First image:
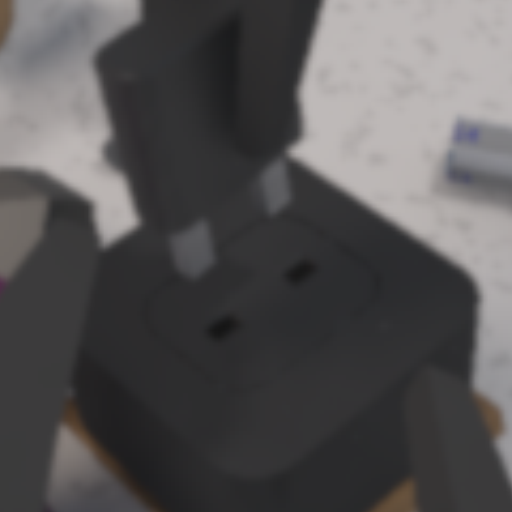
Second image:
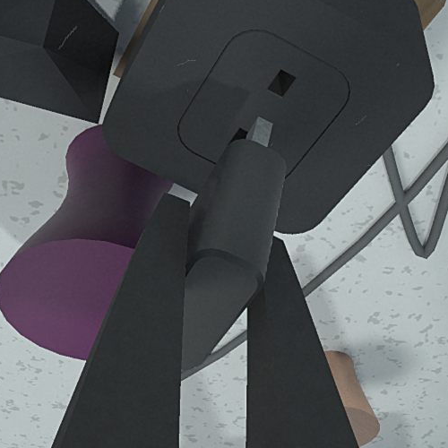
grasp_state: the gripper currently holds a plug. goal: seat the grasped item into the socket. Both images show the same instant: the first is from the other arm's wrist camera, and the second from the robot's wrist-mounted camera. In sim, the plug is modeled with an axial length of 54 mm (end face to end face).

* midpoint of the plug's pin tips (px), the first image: [235, 236]
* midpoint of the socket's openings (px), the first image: [262, 297]
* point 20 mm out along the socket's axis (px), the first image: [255, 229]
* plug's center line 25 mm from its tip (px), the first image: [215, 140]
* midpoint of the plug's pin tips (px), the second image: [241, 158]
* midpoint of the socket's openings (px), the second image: [260, 113]
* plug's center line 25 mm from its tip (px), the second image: [222, 222]
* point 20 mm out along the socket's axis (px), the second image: [255, 157]
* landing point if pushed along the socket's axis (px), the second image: [247, 117]
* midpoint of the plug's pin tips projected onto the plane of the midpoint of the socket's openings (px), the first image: [243, 299]

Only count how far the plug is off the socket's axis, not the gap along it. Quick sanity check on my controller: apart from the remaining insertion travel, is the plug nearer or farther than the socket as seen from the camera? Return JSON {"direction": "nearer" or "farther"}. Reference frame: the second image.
{"direction": "farther"}

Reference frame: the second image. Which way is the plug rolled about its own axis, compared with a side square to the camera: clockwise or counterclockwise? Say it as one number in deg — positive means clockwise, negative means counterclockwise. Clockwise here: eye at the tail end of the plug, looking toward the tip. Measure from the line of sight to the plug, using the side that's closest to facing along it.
+13.1

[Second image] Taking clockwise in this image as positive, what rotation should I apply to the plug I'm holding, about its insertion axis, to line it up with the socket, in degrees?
+3.9°

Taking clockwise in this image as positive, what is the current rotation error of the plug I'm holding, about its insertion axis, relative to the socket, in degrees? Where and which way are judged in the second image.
-3.9°

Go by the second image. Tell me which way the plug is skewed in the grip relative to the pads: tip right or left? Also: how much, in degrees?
5.2° right

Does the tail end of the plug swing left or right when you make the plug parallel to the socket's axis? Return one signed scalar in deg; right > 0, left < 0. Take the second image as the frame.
+4.5
